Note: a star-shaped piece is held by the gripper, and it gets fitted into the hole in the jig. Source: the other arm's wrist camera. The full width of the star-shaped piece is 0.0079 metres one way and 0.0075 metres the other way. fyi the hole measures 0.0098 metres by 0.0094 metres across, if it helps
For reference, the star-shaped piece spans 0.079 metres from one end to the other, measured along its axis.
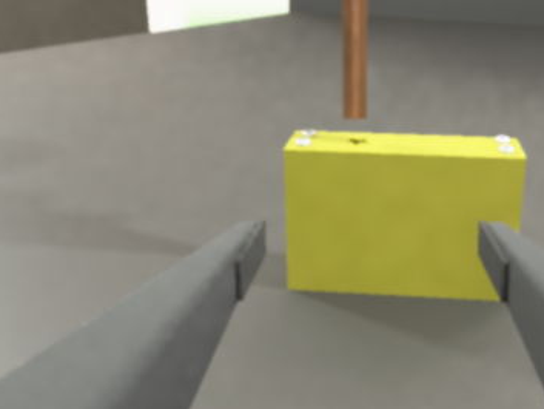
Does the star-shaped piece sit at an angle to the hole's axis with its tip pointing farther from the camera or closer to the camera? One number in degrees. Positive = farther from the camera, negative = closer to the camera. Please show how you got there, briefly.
If it were straight, the star-shaped piece would be seen about 76° from end-on
It's seen about 77° from end-on
Its rear end leans 77 - 76 = 1° farther from the camera, so its tip points closer to the camera
Answer: -1
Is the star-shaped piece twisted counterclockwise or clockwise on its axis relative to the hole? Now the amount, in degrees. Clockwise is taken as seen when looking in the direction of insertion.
Hard to tell from this view: probably between 24° clockwise and 7° counterclockwise. A closer look or another angle would help.
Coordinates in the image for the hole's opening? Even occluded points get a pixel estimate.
[357, 141]
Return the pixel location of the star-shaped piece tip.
[355, 117]
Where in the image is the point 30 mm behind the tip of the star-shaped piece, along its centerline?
[355, 26]
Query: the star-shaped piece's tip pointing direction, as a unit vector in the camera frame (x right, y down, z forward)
[0.00, 0.96, 0.29]
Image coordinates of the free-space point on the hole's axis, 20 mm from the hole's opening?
[357, 82]
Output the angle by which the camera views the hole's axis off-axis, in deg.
73°
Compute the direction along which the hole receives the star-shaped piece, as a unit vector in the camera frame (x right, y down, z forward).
[-0.01, 0.95, 0.31]
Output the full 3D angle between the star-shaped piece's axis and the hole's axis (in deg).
1°
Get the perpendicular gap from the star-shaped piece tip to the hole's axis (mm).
1.3 mm
